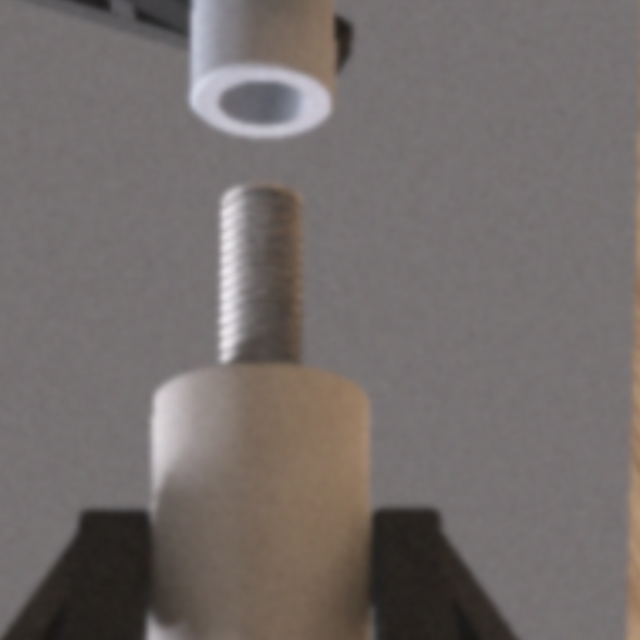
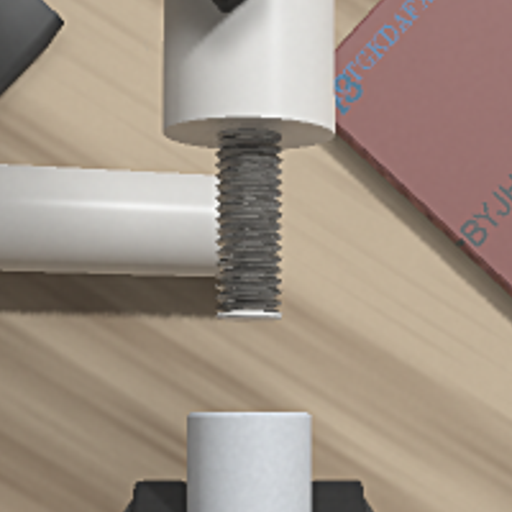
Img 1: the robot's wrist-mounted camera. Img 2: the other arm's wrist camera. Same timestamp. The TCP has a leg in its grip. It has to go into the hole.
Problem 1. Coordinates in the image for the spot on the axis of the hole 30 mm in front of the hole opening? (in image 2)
[249, 155]
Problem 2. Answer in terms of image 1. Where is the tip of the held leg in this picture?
[262, 199]
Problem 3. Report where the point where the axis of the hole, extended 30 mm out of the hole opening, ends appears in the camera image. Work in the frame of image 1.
[262, 380]
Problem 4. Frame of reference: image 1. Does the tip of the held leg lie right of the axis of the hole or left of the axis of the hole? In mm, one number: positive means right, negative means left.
0.0
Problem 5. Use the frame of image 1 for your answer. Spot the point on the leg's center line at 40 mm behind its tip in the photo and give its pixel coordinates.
[261, 593]
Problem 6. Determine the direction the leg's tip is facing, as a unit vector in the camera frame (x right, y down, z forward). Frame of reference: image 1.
[-0.03, -0.92, 0.38]
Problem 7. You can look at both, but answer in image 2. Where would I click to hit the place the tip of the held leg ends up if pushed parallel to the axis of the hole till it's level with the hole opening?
[249, 412]
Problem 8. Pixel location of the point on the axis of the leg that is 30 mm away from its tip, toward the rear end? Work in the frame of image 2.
[249, 63]
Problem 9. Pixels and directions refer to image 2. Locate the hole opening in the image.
[249, 412]
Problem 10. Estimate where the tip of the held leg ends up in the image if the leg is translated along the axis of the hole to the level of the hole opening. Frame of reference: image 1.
[263, 103]
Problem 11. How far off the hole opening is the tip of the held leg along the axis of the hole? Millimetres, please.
10.8 mm
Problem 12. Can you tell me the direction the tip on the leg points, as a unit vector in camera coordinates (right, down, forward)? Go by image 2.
[0.00, 1.00, -0.03]
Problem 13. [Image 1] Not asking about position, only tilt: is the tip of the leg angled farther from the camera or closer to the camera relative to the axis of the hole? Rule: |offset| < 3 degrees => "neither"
neither
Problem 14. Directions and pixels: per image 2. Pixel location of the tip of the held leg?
[249, 319]
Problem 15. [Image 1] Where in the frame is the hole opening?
[263, 103]
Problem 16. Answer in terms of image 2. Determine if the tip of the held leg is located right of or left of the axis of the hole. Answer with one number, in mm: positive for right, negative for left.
0.0
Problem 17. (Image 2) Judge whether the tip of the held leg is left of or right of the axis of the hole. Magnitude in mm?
0.0 mm
